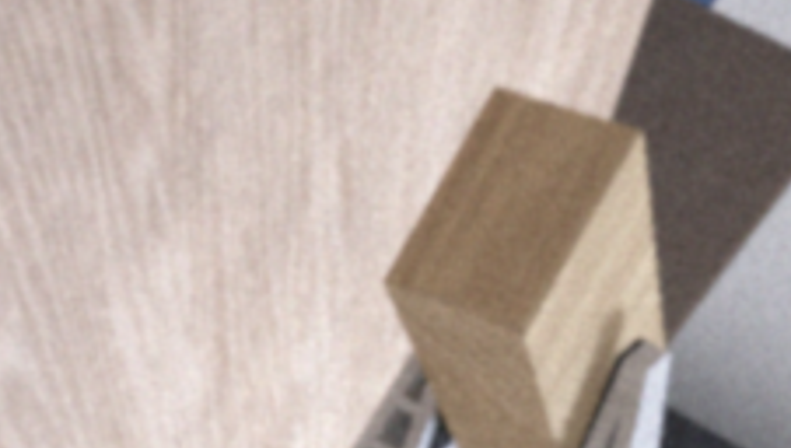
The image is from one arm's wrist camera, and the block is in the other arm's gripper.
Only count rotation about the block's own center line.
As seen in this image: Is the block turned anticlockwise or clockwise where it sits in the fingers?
Anticlockwise

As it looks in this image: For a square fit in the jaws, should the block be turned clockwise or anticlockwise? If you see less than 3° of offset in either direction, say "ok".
Clockwise
